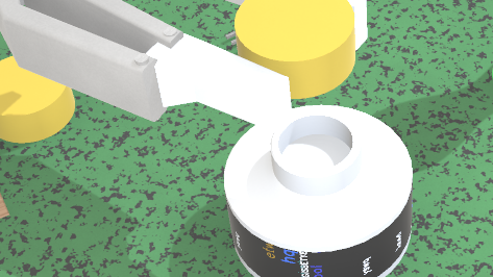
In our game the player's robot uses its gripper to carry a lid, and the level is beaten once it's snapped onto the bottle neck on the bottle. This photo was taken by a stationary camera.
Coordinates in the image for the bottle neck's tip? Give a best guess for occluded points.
(315, 142)

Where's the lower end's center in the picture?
(297, 58)

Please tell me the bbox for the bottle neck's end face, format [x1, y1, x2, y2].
[271, 110, 359, 174]

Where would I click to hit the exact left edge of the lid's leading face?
(239, 62)

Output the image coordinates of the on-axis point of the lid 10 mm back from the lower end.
(295, 36)

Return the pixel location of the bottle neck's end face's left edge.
(271, 145)

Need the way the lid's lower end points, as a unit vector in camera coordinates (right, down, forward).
[0.04, 0.67, 0.74]

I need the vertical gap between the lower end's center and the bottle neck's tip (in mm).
50.2

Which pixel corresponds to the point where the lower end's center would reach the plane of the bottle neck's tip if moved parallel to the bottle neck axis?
(305, 155)

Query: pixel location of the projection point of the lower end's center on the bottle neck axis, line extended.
(308, 44)

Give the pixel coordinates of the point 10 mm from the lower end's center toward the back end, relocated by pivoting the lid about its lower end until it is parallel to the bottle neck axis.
(295, 36)

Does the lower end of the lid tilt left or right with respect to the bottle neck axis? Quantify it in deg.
0°

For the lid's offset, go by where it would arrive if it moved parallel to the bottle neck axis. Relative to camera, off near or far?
Near

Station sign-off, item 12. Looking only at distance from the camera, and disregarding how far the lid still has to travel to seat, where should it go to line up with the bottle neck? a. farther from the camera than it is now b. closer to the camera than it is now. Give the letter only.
a

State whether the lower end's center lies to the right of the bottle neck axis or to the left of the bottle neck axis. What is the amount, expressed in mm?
4.2 mm left

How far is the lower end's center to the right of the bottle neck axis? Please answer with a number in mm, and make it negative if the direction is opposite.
-4.2

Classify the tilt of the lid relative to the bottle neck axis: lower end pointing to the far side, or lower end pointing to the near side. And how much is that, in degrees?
0°
